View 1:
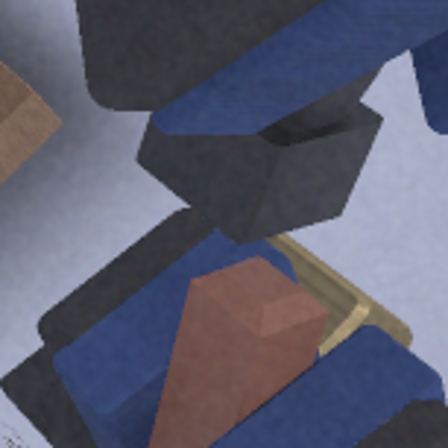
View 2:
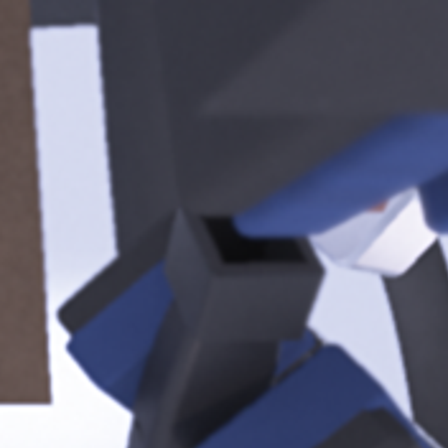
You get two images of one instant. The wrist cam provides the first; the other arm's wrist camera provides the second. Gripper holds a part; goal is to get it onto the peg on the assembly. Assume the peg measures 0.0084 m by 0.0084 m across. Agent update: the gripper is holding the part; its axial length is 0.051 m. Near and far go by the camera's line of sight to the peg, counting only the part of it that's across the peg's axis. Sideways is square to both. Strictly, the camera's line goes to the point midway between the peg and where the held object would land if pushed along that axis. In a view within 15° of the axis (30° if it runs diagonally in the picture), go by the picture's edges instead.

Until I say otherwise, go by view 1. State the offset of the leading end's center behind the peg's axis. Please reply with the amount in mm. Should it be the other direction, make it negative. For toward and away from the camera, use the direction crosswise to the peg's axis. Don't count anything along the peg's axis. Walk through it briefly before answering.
Leading end at (235, 188), peg at (263, 281)
Gap along the axis ≈ 13.1 mm
Pushed straight on, it lands at (205, 300)
Its miss has a component of 36.5 px toward the viewer
Scale that way ≈ 6.79 px/mm
Offset = 36.5 / 6.79 = 5.4 mm
Answer: -5.4
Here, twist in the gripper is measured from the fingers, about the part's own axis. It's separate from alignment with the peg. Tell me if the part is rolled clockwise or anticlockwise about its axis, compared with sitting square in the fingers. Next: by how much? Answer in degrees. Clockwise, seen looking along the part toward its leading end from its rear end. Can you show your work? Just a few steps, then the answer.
Across its leading end, its midline runs from (182, 147) to (292, 233)
Square in the fingers, that would run from (206, 145) to (266, 235)
So it's rolled about 23° anticlockwise
Answer: 23° anticlockwise
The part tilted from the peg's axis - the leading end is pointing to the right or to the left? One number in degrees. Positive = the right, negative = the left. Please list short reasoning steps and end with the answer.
Leading end at (235, 188)
10 mm back along its center line: (271, 93)
If it were straight, that would be at (260, 93)
The difference has a component of 11.3 px to the right
At about 13.45 px/mm, that's 11.3 / 13.45 = 0.8 mm
Its rear end leans asin(0.8 / 10) = 5° that way, so its leading end points to the left
Answer: -5
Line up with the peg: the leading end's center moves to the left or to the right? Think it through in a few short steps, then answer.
Leading end at (235, 188), peg at (263, 281)
Gap along the axis ≈ 13.1 mm
Pushed straight on, it lands at (205, 300)
Its miss has a component of 50.5 px to the left
Scale that way ≈ 12.2 px/mm
Offset = 50.5 / 12.2 = 4.1 mm
Answer: Right
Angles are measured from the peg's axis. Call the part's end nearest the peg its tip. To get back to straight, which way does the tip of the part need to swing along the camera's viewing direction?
Away from the camera
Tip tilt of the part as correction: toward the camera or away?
As correction, the tip should be tilted 3° away from the camera.
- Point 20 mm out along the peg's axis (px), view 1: (314, 105)
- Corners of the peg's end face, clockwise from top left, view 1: (223, 272), (262, 257), (304, 290), (264, 305)
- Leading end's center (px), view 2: (251, 235)
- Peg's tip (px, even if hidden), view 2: (316, 194)
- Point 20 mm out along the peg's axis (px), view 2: (254, 323)
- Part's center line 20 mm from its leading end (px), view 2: (213, 359)
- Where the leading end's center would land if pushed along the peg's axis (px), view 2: (289, 148)
